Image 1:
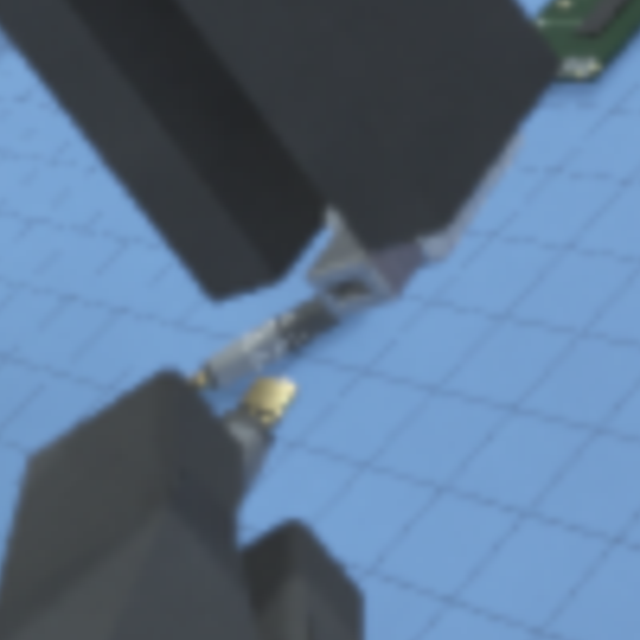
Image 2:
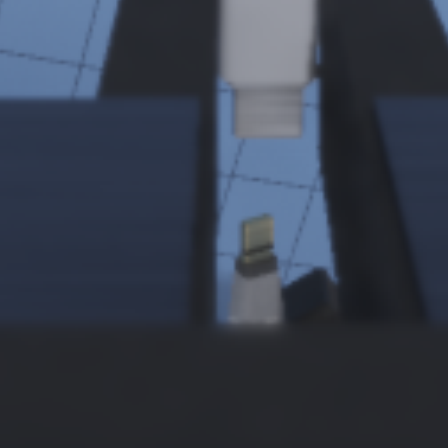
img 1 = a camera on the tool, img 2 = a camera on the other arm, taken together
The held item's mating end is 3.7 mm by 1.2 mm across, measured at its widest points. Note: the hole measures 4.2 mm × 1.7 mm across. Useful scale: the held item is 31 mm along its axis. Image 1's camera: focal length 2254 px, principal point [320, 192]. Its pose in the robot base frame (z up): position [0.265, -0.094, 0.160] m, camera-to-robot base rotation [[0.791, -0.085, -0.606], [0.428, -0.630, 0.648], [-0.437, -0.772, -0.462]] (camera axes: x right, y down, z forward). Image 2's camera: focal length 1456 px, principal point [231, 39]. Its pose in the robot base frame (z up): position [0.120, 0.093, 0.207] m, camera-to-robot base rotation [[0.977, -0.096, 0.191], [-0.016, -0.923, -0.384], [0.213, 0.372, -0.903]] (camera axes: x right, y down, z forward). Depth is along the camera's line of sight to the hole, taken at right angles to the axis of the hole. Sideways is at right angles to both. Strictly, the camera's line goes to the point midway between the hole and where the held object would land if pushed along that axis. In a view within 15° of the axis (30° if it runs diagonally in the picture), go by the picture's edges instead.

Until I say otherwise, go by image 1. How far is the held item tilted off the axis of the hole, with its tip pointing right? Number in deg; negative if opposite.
0

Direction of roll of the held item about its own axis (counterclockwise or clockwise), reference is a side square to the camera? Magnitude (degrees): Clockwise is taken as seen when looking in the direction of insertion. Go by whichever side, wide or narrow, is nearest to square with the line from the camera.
Can't tell exactly from this view: somewhere between 13 degrees clockwise and 41 degrees counterclockwise. I'd look again from closer, or from another side.

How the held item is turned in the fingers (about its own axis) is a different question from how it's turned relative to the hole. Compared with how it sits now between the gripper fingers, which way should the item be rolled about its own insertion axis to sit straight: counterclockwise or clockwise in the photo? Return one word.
counterclockwise

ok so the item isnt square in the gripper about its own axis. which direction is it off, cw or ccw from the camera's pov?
cw

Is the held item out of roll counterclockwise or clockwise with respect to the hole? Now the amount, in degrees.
Unclear from this view: somewhere between 44 degrees clockwise and 10 degrees clockwise. A closer look or another angle would help.

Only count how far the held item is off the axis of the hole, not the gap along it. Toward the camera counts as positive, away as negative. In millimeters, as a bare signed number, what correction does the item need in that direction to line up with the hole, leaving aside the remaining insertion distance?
1.1

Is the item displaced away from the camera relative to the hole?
Yes

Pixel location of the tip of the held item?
[278, 384]

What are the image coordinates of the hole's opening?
[348, 290]

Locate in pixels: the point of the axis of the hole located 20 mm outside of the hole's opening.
[231, 457]

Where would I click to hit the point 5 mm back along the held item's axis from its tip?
[248, 428]

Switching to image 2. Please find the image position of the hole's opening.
[267, 130]

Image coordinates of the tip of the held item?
[257, 218]

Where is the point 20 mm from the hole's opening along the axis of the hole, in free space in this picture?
[266, 289]

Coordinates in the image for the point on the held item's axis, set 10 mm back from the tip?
[256, 296]

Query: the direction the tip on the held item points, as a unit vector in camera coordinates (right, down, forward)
[0.00, -0.93, -0.36]

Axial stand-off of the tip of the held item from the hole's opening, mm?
11.1 mm

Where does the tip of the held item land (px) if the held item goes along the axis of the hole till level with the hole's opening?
[257, 129]

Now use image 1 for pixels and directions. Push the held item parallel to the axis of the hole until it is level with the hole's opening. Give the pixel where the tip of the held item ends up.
[341, 295]

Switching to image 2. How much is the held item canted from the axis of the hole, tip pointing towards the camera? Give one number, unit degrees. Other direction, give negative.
0
